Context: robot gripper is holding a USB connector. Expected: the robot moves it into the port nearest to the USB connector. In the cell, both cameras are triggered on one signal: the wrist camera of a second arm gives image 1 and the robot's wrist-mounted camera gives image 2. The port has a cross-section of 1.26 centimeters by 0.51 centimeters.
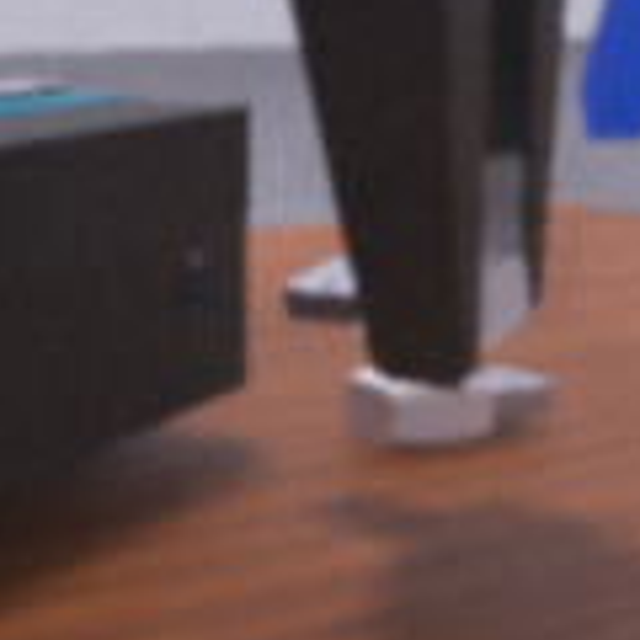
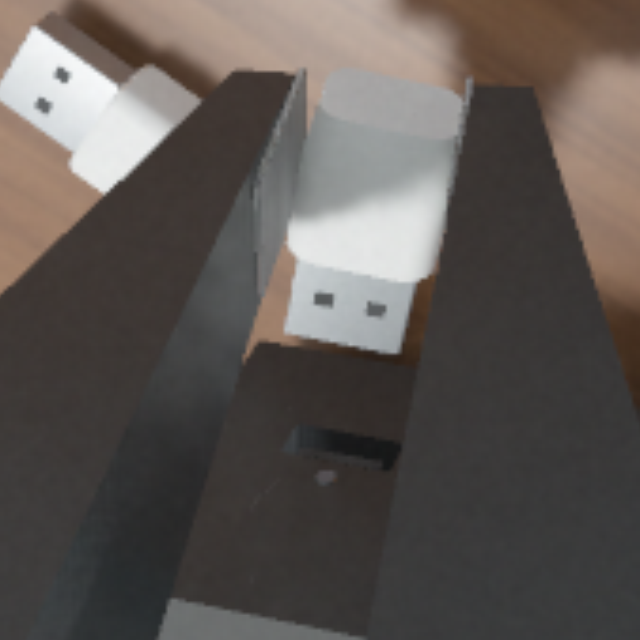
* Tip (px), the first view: (309, 288)
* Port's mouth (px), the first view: (194, 297)
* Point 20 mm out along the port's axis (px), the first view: (325, 311)
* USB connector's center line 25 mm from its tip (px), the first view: (470, 300)
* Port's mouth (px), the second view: (342, 447)
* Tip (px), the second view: (344, 331)
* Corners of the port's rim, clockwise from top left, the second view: (297, 423), (404, 443), (389, 472), (280, 451)
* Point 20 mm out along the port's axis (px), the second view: (340, 299)
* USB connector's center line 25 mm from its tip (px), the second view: (385, 139)
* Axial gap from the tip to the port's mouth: 18 mm
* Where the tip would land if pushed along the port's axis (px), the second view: (346, 468)
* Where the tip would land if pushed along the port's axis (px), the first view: (189, 276)

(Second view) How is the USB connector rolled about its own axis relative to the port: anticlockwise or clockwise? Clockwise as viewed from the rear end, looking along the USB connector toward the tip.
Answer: Anticlockwise

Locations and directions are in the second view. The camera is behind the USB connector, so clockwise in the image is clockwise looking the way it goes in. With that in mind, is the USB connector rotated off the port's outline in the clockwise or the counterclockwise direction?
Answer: It's rotated off in the counterclockwise direction.

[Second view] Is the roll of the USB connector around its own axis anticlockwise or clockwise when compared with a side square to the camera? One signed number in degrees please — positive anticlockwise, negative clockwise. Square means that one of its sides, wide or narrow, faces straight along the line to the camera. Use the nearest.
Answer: -0.8

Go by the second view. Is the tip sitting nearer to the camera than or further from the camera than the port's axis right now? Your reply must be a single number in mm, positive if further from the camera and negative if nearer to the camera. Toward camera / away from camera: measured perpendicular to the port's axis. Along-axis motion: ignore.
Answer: -4

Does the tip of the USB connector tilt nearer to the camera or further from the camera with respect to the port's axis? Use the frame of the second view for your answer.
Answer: Further

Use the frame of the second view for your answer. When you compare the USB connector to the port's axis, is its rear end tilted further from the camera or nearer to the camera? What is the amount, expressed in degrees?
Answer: Nearer, 7.4 deg
